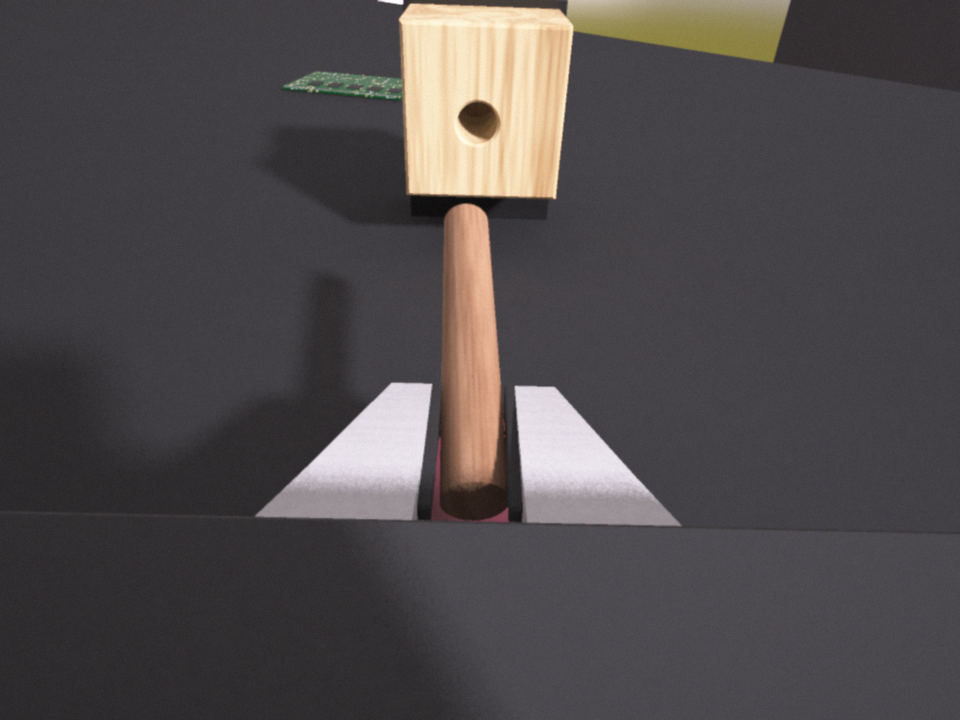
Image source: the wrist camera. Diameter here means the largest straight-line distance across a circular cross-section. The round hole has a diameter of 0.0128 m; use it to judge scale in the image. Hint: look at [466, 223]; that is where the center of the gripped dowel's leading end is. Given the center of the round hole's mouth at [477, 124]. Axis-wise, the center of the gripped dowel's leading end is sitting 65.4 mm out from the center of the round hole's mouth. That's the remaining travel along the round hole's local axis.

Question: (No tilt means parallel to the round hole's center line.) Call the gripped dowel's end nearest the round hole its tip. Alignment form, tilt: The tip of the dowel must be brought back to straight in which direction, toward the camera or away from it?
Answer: The tip must be brought back 8° away from the camera.
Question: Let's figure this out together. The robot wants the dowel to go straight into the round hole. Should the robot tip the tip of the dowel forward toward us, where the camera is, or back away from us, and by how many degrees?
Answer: Back away from us, 8 degrees.
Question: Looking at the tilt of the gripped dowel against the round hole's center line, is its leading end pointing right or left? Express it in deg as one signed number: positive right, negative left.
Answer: -2
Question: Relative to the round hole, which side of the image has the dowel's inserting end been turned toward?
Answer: Left
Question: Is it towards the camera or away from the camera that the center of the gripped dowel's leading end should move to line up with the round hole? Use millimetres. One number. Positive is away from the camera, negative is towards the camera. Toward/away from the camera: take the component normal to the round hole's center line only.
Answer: -4.3
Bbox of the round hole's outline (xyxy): [456, 102, 497, 144]
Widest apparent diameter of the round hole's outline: 42 px
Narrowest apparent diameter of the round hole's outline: 41 px
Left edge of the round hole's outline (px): [456, 123]
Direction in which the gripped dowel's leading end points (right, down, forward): [-0.04, -0.69, 0.72]
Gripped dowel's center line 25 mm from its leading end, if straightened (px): [464, 276]
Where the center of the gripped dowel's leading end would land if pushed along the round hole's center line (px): [469, 137]
